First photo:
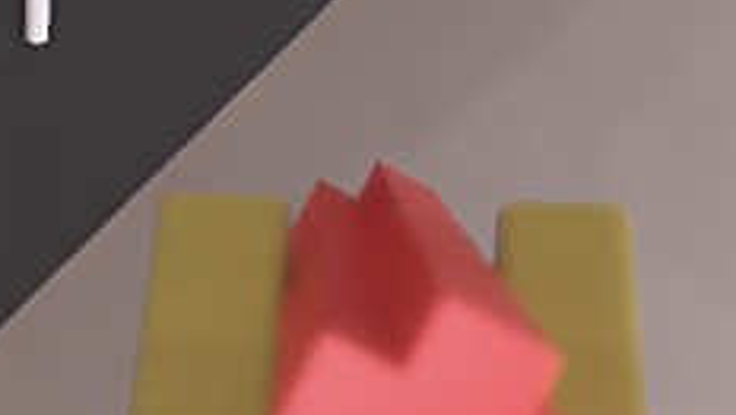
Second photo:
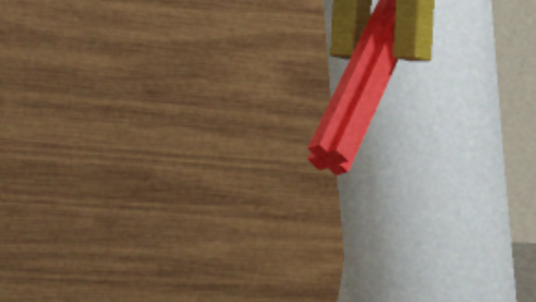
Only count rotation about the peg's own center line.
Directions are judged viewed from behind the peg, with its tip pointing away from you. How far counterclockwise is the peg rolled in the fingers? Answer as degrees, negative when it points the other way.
-26

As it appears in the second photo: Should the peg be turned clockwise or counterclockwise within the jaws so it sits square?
clockwise

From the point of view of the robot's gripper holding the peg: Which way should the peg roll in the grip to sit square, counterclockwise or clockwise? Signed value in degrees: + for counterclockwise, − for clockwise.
26

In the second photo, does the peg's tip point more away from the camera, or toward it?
toward
